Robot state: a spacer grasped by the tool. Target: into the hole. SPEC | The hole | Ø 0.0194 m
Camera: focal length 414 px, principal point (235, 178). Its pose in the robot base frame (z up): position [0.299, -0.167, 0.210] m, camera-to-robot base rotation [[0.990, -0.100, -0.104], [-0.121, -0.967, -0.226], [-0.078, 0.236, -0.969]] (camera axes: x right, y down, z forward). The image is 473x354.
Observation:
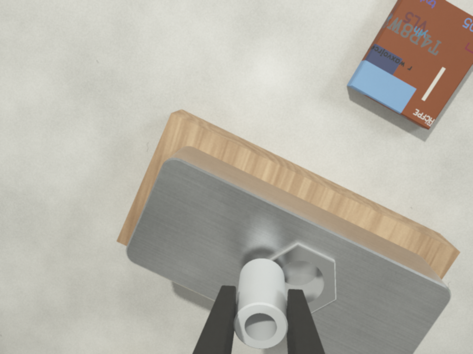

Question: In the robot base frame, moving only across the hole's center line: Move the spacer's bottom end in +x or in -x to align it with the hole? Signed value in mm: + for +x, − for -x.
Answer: 14.9
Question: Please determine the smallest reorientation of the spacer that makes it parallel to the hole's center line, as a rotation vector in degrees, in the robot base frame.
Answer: [-2, 0, 0]
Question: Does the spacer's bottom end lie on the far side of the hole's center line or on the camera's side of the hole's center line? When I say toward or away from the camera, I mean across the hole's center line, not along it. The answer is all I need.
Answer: Camera's side
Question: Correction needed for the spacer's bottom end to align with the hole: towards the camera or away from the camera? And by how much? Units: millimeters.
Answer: Away, 4.1 mm
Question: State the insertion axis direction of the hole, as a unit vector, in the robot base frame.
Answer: [0.00, 0.00, -1.00]
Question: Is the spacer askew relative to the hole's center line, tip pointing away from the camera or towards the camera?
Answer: Towards
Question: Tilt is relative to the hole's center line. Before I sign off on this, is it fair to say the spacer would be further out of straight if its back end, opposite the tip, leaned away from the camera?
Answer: Yes
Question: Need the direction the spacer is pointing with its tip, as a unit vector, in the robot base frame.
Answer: [0.00, 0.04, -1.00]
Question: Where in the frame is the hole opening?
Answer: (300, 282)
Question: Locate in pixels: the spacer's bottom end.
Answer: (262, 278)
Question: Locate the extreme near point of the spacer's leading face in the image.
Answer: (260, 258)
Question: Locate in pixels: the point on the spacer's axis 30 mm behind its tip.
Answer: (260, 325)
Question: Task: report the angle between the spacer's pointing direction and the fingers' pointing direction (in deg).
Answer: 4°
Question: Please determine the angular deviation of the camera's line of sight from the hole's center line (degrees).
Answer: 28°
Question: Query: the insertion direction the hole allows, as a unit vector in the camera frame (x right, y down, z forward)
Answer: [0.08, -0.24, 0.97]
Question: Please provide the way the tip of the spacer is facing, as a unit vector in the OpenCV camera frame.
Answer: [0.08, -0.28, 0.96]
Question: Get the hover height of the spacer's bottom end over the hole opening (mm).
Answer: 3.1 mm
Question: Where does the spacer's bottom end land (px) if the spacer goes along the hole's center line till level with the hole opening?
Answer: (262, 275)
